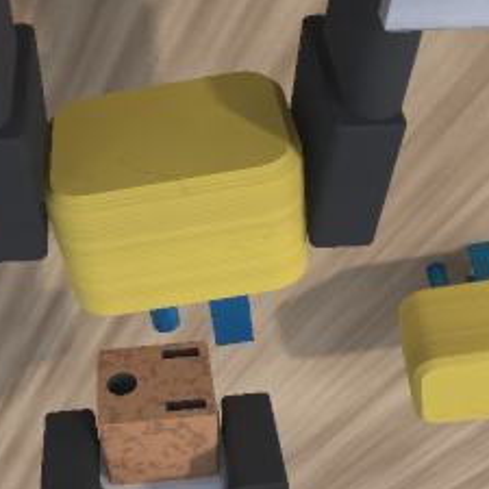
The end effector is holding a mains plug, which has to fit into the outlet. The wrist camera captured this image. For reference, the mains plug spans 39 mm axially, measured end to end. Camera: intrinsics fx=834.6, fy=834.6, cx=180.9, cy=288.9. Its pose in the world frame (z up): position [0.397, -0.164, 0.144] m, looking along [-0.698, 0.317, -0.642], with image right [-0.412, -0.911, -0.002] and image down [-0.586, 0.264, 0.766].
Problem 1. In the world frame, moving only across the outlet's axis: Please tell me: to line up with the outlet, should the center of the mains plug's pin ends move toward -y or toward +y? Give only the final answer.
+y
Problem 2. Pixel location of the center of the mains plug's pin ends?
x=200, y=319
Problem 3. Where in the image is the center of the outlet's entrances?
x=154, y=380
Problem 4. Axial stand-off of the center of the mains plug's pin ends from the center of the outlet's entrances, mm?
12 mm
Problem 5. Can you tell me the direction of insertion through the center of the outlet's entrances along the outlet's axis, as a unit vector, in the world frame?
[-0.92, 0.36, 0.16]
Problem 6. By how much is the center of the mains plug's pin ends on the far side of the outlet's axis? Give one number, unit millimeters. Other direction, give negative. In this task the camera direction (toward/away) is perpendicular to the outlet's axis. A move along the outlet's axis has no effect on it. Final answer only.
2
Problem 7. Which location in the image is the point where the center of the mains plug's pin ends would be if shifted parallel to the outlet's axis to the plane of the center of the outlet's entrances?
x=203, y=369
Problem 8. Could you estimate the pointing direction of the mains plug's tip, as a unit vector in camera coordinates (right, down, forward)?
[0.14, 0.70, 0.70]
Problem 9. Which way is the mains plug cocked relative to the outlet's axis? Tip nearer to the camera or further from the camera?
Further
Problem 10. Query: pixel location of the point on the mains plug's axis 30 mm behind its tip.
x=174, y=180
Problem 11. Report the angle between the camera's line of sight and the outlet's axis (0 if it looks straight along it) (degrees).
43 degrees
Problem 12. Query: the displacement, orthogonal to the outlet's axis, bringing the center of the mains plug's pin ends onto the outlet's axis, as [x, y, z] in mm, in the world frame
[3.5, 8.0, 2.4]
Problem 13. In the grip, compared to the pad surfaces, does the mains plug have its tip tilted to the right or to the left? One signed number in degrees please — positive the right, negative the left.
8
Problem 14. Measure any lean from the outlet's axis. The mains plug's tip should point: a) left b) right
a
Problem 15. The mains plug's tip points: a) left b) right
b
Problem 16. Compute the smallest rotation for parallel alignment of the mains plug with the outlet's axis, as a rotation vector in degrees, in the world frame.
[1, 4, -5]
